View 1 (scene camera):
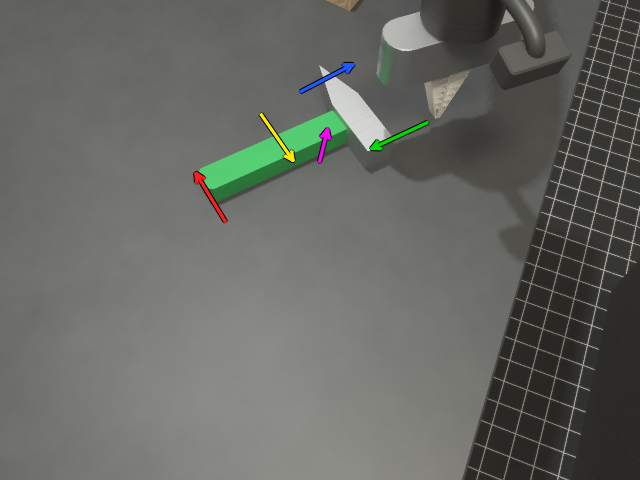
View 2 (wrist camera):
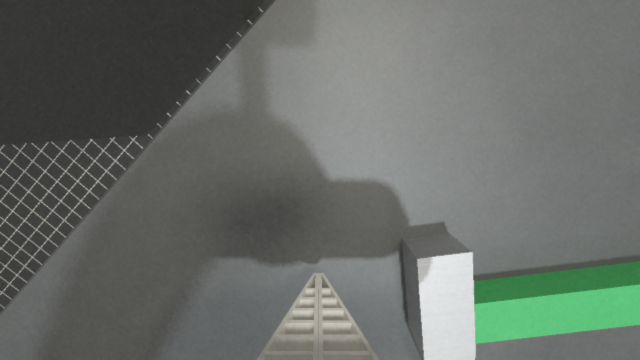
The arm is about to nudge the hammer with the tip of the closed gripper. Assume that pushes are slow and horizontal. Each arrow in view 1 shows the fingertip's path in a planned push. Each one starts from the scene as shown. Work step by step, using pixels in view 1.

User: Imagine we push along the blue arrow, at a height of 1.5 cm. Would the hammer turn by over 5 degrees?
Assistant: Center of mass: (348, 124)
Path: (300, 91) to (352, 64)
Looking along the push, its line passes 6.0 cm left of the center of mass.
Pushing on the left turns it clockwise.
Answer: Yes.

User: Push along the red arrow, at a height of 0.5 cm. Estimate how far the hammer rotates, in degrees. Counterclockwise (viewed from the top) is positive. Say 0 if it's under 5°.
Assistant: Center of mass: (348, 124)
Path: (225, 221) to (196, 173)
Looking along the push, its line passes 15.5 cm left of the center of mass.
Pushing on the left turns it clockwise.
Answer: -15

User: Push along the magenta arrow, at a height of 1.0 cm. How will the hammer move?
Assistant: Center of mass: (348, 124)
Path: (319, 161) to (327, 129)
Looking along the push, its line passes 1.9 cm left of the center of mass.
Pushing on the left turns it clockwise.
Answer: It slides, and turns clockwise by about 25° (seen from above).

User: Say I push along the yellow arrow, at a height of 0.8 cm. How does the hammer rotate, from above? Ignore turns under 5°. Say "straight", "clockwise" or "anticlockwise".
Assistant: Center of mass: (348, 124)
Path: (261, 114) to (293, 160)
Looking along the push, its line passes 6.7 cm right of the center of mass.
Pushing on the right turns it counterclockwise.
Answer: anticlockwise
